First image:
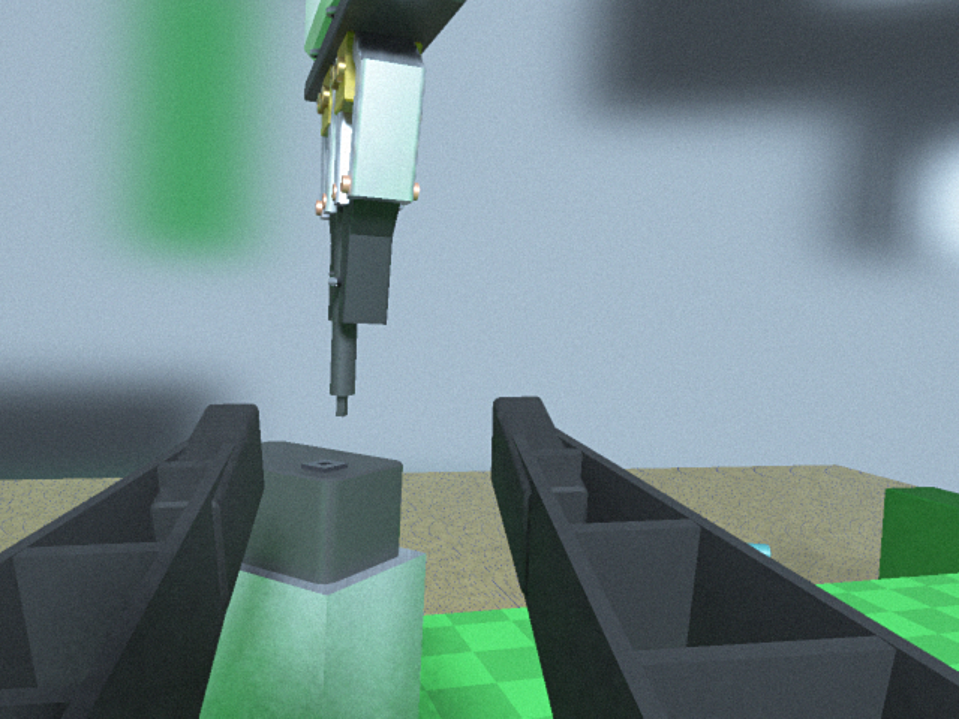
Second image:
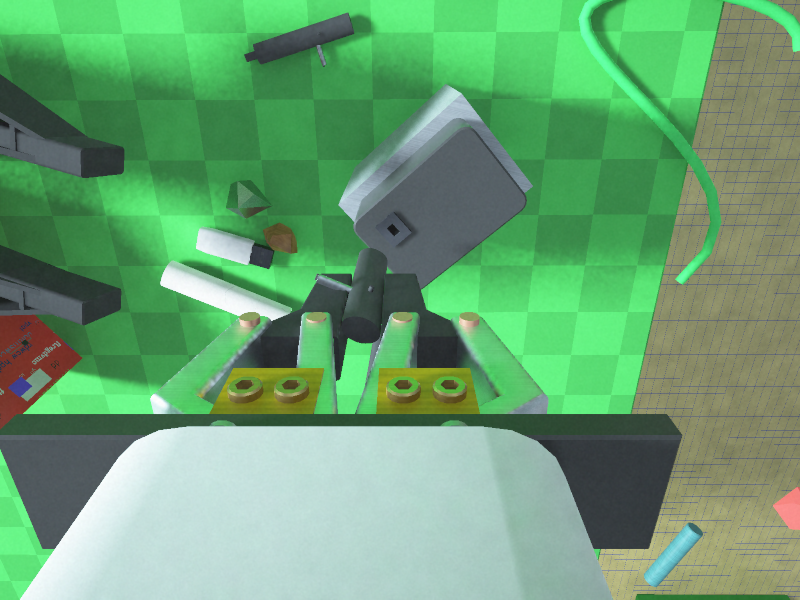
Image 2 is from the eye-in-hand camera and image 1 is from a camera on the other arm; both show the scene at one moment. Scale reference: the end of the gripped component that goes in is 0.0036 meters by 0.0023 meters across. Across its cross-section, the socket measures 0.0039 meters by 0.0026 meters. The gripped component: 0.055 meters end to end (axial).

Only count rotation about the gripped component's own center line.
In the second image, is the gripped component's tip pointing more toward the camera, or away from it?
away
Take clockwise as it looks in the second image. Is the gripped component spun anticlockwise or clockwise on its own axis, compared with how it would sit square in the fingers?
clockwise
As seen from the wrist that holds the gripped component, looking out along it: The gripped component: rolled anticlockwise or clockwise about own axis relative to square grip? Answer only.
clockwise
